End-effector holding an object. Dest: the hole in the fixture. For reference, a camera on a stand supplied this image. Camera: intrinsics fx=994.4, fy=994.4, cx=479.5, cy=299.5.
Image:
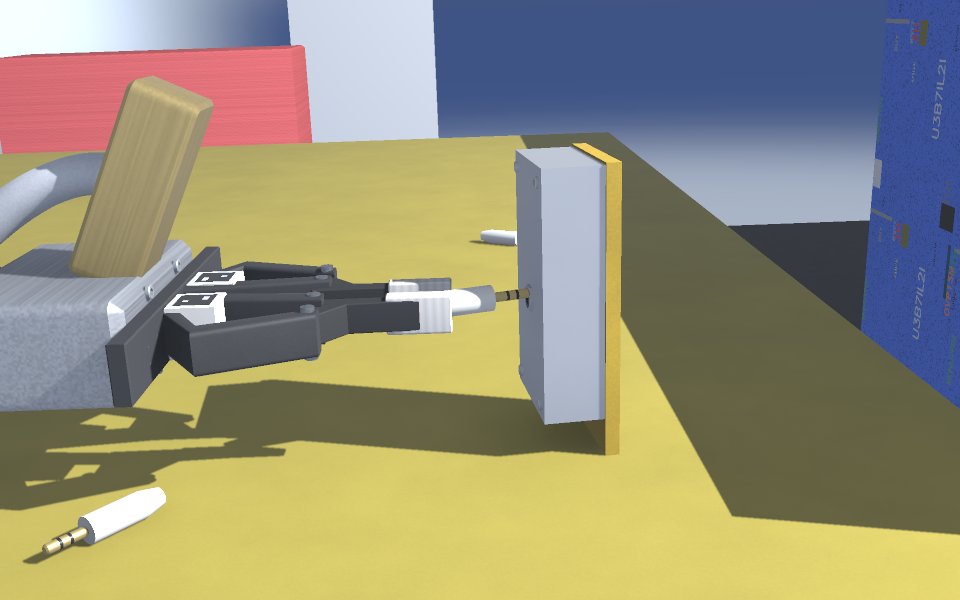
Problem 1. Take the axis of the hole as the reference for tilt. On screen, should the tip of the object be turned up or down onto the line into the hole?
down

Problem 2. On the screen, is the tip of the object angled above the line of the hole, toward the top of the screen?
Yes

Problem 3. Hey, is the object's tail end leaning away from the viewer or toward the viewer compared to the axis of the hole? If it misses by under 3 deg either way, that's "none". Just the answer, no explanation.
toward

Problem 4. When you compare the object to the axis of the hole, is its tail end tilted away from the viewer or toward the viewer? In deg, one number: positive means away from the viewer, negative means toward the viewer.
-10

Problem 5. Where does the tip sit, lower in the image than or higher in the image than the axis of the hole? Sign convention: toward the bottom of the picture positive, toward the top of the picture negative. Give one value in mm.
-1.8

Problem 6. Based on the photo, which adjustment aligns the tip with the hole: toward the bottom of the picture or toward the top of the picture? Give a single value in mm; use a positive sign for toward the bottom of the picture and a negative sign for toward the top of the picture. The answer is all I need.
1.8

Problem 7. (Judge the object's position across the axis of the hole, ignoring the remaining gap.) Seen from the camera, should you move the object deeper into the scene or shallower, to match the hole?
Deeper
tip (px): (528, 292)
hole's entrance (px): (527, 298)
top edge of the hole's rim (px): (526, 292)
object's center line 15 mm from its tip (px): (488, 298)
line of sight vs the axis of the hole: 80 deg
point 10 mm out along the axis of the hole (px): (499, 300)
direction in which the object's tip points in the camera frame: [0.95, -0.13, 0.30]

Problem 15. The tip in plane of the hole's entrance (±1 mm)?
yes
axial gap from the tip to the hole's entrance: 0.3 mm
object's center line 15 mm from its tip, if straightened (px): (486, 295)
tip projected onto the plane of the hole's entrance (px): (529, 292)
